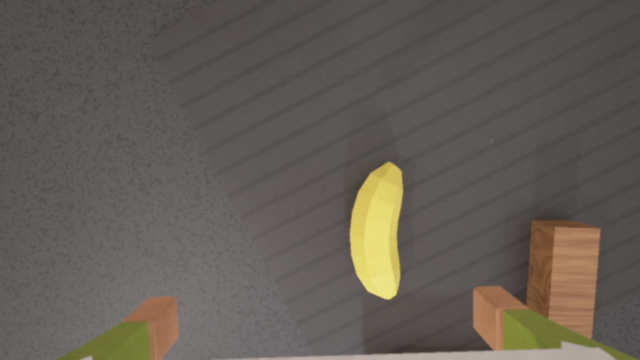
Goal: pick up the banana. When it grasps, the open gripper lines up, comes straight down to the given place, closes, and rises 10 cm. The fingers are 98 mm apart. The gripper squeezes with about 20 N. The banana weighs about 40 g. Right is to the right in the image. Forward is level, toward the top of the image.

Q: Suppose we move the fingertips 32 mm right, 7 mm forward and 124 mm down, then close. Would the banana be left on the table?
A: No.
